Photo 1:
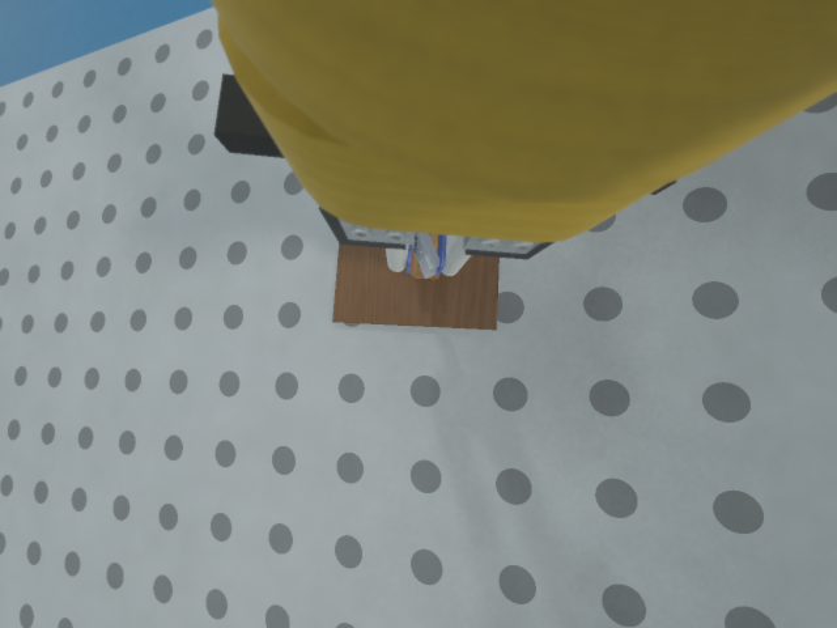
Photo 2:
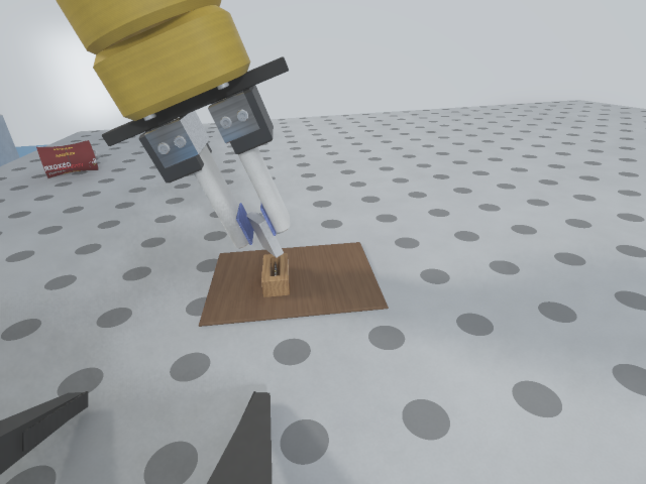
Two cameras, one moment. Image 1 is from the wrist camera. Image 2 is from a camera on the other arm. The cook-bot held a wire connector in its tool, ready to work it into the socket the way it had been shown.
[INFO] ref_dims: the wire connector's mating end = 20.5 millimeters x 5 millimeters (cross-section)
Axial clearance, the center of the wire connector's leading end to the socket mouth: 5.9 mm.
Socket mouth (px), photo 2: (275, 266)
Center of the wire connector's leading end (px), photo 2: (273, 250)

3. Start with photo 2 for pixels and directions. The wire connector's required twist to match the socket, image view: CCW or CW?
CW

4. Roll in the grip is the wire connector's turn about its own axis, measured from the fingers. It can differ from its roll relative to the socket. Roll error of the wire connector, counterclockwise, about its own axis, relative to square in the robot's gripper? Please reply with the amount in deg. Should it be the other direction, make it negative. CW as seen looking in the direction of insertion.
25
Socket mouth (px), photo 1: (424, 246)
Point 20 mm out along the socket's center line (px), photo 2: (271, 233)

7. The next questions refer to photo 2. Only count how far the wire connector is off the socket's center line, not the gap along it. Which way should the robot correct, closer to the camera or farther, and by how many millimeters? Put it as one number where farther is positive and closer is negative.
-8 mm

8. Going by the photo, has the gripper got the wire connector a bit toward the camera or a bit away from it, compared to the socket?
A bit away from the camera, 8 mm.
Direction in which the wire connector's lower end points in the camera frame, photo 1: [-0.07, 0.10, 0.99]
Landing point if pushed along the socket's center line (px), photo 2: (274, 259)
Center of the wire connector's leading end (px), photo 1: (421, 258)

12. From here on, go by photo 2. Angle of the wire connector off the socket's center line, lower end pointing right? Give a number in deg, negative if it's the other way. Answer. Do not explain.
19

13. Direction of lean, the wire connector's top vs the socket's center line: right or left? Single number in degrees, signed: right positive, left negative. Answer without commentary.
-19
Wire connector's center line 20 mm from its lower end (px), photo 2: (258, 221)
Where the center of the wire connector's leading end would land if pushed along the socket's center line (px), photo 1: (424, 261)
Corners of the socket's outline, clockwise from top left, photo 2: (270, 257), (280, 256), (280, 275), (269, 276)
